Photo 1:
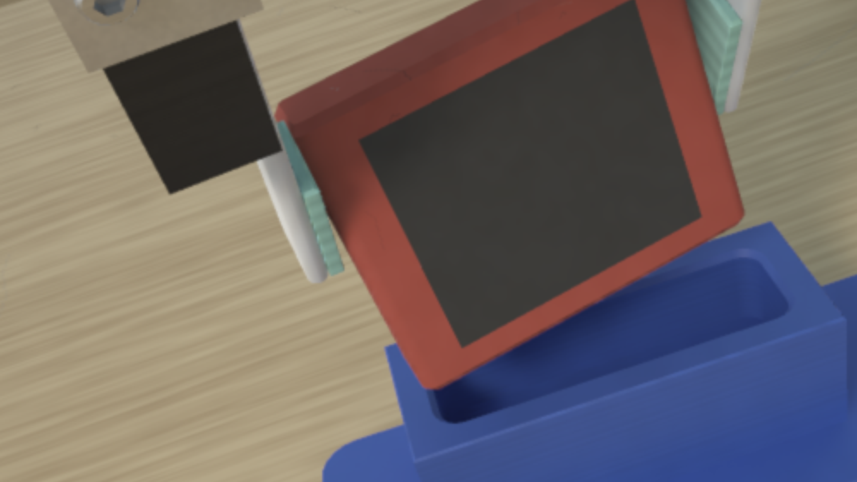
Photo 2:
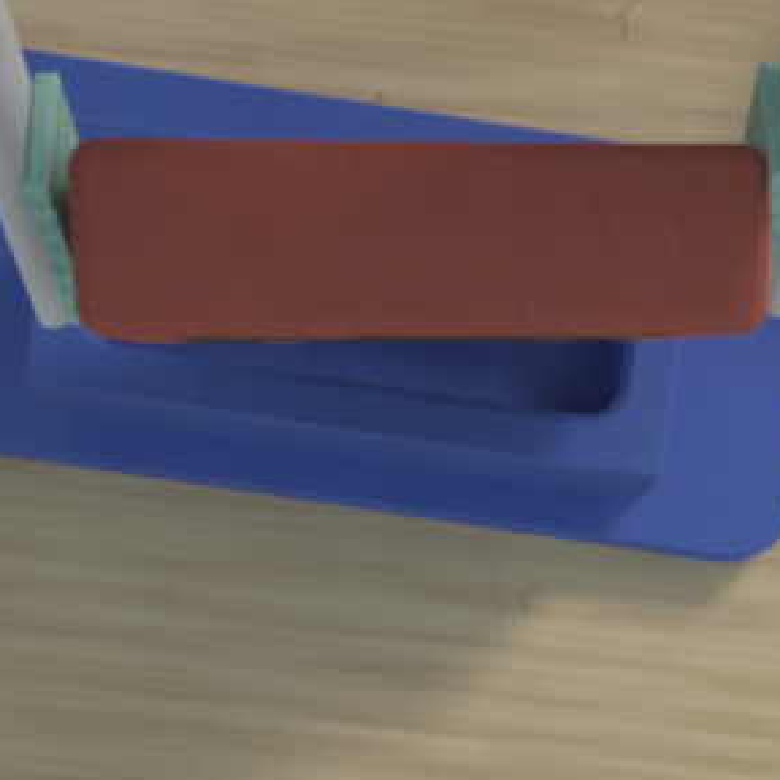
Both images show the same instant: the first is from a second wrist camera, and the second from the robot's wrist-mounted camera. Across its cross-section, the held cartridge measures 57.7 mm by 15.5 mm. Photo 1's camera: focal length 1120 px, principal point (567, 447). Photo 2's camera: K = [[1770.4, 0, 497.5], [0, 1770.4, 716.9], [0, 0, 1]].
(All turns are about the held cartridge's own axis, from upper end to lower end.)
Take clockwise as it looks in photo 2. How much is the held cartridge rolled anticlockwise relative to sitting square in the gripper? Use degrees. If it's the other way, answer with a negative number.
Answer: -1
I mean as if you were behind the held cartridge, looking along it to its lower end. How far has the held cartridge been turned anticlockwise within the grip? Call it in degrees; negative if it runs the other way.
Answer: -1
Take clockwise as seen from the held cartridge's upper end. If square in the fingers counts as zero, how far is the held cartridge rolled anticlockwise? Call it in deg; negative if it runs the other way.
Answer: -1
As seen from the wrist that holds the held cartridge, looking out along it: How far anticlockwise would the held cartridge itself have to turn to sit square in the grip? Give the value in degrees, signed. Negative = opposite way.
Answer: 1
